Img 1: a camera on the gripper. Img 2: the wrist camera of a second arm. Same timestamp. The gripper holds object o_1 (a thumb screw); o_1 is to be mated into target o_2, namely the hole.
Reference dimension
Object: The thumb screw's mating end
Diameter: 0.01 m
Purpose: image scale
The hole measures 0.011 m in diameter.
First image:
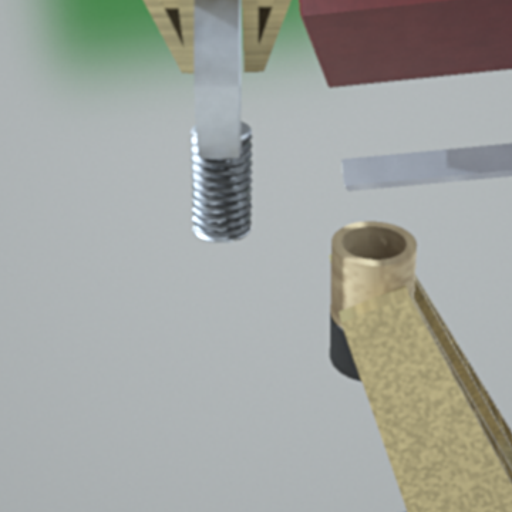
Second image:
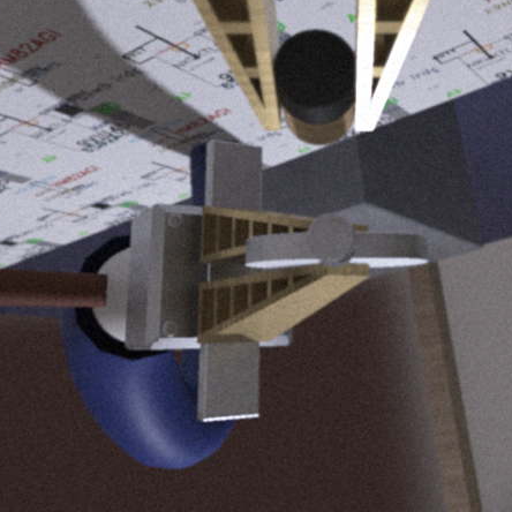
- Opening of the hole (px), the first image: [374, 242]
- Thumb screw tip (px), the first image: [222, 230]
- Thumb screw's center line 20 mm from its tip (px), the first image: [221, 119]
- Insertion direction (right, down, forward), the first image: [-0.01, 0.92, 0.40]
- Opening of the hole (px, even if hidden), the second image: [319, 111]
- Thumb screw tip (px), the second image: [331, 236]
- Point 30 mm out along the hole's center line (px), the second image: [323, 149]
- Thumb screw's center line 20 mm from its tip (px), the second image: [334, 246]
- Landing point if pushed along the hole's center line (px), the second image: [330, 235]
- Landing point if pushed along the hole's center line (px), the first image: [223, 241]
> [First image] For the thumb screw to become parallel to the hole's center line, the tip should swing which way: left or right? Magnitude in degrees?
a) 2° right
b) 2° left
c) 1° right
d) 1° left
a
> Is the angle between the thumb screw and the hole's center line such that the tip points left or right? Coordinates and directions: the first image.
Left
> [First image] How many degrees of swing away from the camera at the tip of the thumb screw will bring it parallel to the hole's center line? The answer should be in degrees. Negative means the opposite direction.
2
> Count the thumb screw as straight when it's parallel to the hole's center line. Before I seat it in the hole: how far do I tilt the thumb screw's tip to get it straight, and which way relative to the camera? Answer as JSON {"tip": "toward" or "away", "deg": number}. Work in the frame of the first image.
{"tip": "away", "deg": 2}
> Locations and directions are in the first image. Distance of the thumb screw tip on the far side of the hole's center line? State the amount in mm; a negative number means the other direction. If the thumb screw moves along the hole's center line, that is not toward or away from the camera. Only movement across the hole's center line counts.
0.5
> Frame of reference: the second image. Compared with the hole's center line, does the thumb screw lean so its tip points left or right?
Left
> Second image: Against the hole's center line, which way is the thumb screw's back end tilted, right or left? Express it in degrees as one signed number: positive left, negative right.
-2
